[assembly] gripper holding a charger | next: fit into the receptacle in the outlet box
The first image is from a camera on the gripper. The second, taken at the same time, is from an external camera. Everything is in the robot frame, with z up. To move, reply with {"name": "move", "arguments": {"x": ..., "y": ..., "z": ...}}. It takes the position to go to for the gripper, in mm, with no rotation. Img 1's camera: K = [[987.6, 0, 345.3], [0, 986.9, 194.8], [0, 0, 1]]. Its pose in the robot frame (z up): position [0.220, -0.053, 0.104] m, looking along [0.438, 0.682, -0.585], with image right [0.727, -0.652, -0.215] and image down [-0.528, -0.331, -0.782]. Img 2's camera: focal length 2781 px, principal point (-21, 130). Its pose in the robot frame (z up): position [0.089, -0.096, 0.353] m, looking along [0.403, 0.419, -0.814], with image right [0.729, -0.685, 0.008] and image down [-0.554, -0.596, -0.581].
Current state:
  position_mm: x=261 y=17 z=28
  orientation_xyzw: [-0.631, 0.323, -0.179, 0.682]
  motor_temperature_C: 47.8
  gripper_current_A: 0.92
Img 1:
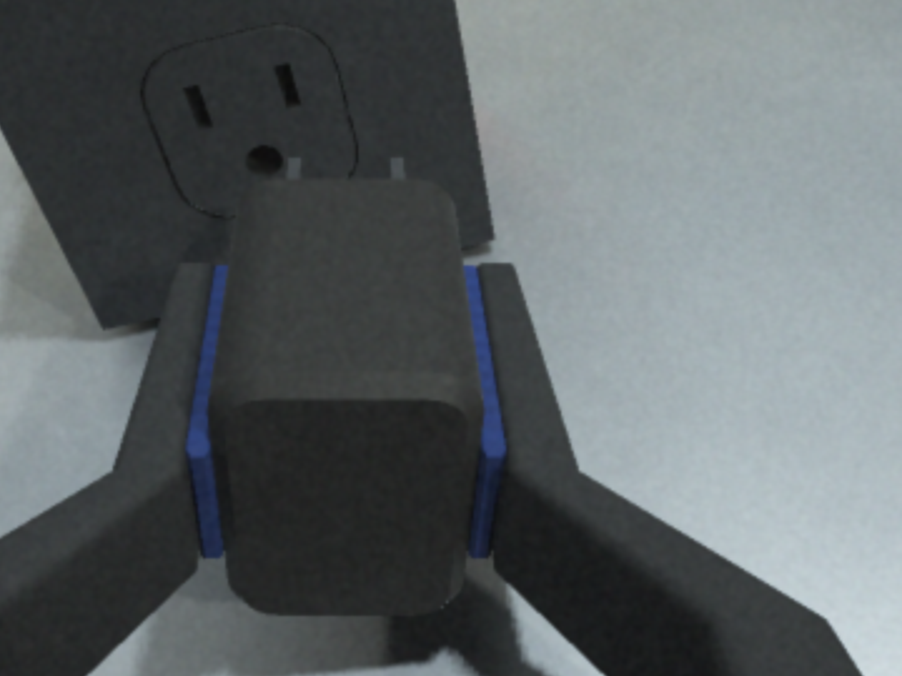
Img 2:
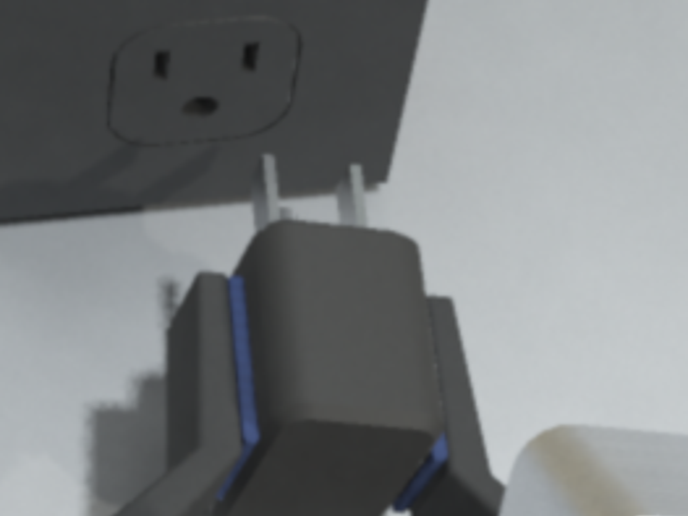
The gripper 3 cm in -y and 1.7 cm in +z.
{"name": "move", "arguments": {"x": 261, "y": -13, "z": 45}}
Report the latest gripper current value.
0.92 A
